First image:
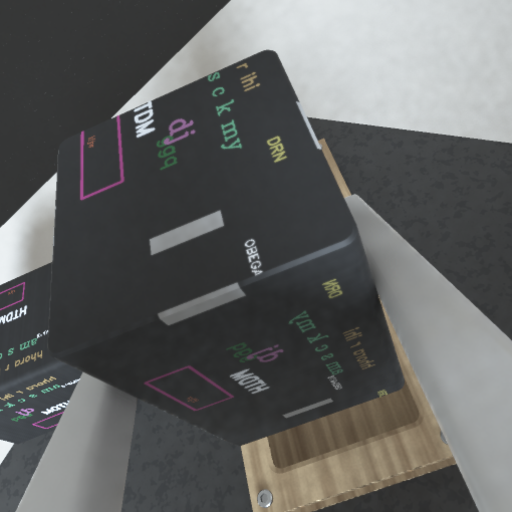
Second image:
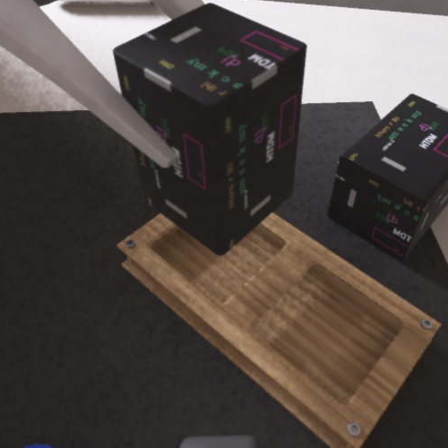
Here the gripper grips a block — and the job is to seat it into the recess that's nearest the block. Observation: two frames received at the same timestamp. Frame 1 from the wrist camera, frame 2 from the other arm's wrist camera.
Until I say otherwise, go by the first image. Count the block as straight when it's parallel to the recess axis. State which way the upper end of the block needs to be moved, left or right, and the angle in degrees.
Left, 2 degrees

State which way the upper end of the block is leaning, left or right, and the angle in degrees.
Right, 2 degrees
